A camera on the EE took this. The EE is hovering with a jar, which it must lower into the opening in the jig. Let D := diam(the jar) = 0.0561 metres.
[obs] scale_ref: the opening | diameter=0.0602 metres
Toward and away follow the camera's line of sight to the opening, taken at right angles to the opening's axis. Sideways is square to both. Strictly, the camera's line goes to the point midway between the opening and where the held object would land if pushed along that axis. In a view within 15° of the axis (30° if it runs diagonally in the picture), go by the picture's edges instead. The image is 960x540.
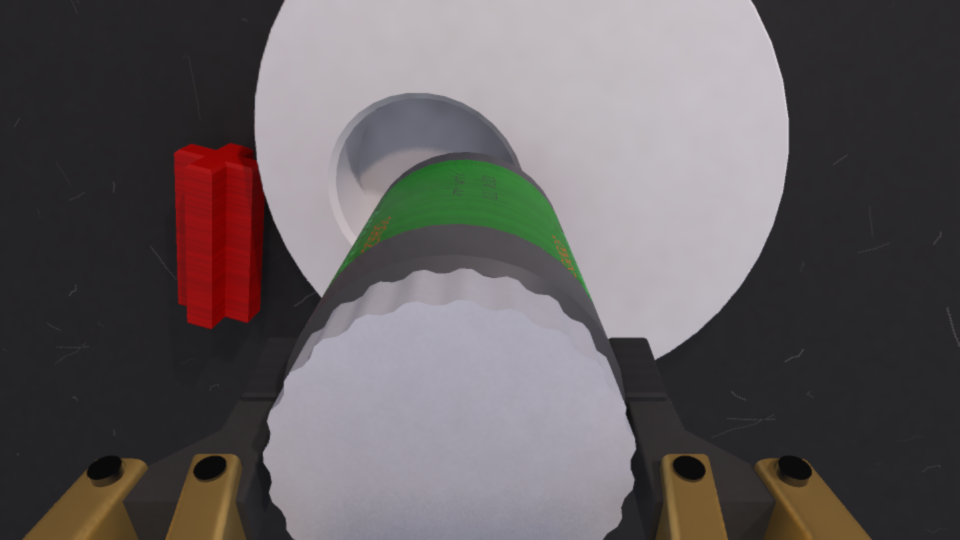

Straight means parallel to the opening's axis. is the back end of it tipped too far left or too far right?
right

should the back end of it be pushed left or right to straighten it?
left

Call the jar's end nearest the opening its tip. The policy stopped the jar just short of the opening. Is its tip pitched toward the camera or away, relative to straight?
Its tip is pitched away from the camera.

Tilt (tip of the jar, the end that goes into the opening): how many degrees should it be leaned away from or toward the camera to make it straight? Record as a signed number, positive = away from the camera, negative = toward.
-11°

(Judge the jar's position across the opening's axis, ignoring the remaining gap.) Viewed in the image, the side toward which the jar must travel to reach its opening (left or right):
Left

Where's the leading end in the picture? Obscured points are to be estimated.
[465, 245]

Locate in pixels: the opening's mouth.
[424, 196]

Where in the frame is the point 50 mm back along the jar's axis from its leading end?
[460, 314]

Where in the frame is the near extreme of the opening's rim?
[471, 115]

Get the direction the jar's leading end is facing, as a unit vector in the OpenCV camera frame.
[0.00, -0.34, 0.94]

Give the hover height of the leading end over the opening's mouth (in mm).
15.9 mm

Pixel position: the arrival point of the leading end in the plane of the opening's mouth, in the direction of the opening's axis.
[475, 225]

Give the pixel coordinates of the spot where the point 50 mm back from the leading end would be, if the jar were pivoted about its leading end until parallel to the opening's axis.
[422, 335]
